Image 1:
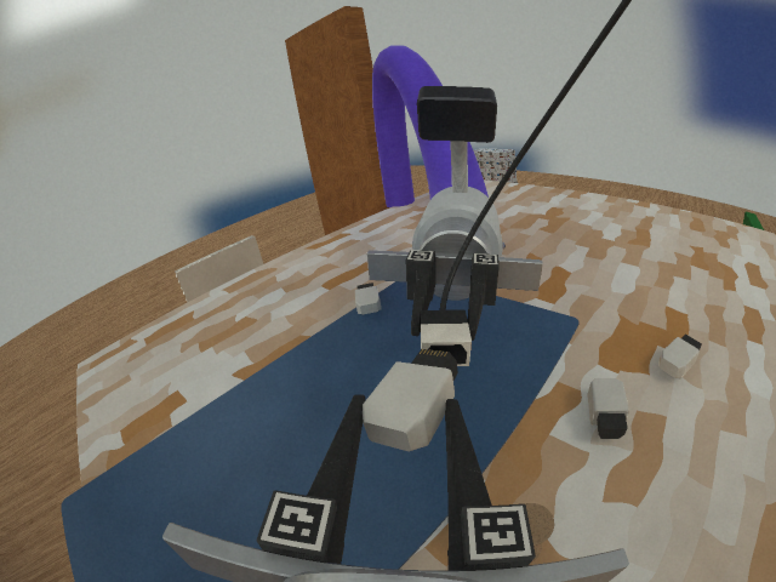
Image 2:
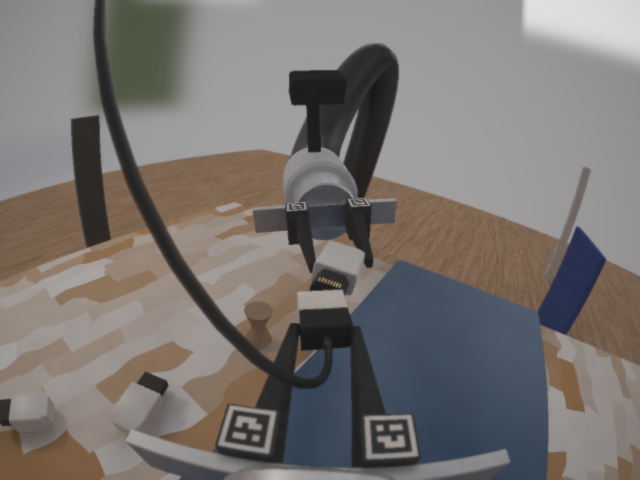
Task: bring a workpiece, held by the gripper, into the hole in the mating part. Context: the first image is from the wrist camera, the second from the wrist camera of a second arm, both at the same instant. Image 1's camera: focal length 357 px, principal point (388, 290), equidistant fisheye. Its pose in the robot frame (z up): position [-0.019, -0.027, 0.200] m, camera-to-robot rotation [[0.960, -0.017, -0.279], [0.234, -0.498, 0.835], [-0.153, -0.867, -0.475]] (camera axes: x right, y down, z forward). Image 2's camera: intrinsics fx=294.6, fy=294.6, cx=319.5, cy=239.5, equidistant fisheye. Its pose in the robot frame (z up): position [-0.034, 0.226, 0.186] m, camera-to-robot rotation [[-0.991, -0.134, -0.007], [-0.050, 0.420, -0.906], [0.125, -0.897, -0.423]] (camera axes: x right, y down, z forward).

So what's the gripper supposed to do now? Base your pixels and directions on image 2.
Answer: Swing the workpiece's rear end 24° left and 4° closer to the camera, pivoting on its tip. Roll it 10° clockwise, as seen from its rear end. Move the workpiece 4.7 mm left and 0.8 mm farther from the camera. Then guide it straight in.
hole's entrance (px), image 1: (445, 354)
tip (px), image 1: (437, 360)
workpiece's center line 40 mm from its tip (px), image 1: (396, 422)
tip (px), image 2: (326, 292)
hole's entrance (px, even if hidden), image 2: (319, 302)
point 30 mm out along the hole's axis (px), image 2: (313, 272)
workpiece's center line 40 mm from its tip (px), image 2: (343, 258)
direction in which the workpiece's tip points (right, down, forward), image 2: [-0.30, 0.42, -0.86]
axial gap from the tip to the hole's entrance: 5.8 mm
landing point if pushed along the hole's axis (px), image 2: (328, 299)
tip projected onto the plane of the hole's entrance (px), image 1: (436, 352)
